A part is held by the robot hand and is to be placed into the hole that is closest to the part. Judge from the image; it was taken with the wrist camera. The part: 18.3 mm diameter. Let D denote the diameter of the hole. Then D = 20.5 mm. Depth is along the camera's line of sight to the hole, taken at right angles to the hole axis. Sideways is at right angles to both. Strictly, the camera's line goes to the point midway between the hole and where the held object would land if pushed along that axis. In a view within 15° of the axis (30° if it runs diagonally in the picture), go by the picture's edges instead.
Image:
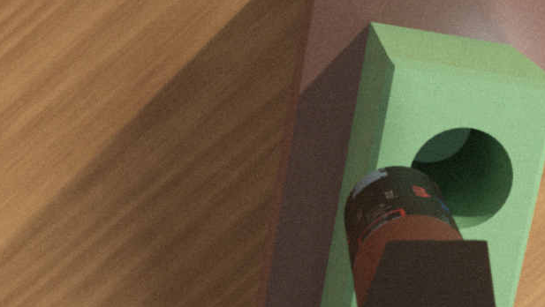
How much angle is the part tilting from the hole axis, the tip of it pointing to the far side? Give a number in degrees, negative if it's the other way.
0
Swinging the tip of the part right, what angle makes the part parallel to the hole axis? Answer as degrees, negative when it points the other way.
0
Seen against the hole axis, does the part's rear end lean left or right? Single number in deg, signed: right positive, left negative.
0
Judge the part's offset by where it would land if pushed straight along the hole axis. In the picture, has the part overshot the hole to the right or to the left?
It has overshot to the left.
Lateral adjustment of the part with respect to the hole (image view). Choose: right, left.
Right
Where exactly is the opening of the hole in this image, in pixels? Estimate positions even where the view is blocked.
(461, 178)
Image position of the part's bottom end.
(394, 213)
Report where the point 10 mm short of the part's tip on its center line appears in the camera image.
(401, 234)
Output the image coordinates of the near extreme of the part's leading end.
(375, 169)
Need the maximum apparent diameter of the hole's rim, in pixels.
106 px
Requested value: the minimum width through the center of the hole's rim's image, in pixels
99 px
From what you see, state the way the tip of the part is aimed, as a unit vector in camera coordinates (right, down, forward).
[-0.14, -0.21, 0.97]
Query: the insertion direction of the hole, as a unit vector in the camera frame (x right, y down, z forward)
[-0.13, -0.21, 0.97]
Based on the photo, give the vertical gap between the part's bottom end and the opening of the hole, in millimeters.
11.9 mm
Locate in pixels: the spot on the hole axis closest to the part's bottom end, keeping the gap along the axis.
(472, 199)
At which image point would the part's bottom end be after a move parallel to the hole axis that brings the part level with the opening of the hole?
(388, 192)
